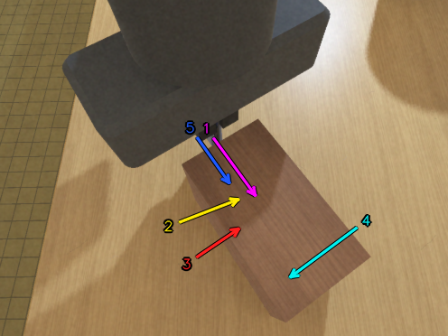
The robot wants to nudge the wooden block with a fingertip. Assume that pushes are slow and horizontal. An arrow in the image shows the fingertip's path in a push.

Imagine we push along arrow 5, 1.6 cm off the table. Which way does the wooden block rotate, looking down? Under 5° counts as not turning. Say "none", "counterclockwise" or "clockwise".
none
